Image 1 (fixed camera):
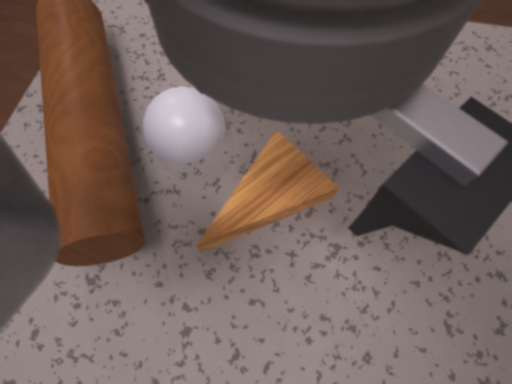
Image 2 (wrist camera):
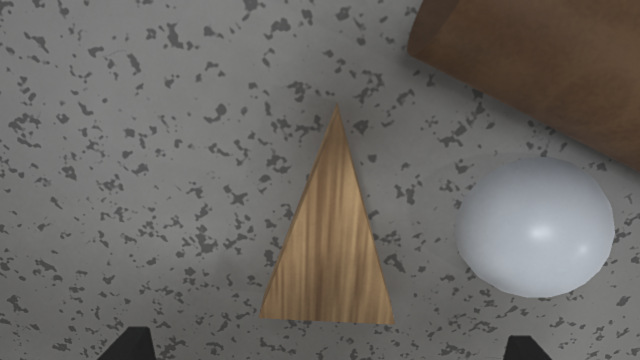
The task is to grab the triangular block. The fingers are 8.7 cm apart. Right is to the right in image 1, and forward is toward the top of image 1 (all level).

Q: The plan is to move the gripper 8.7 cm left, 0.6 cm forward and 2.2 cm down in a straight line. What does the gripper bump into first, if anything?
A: The rod
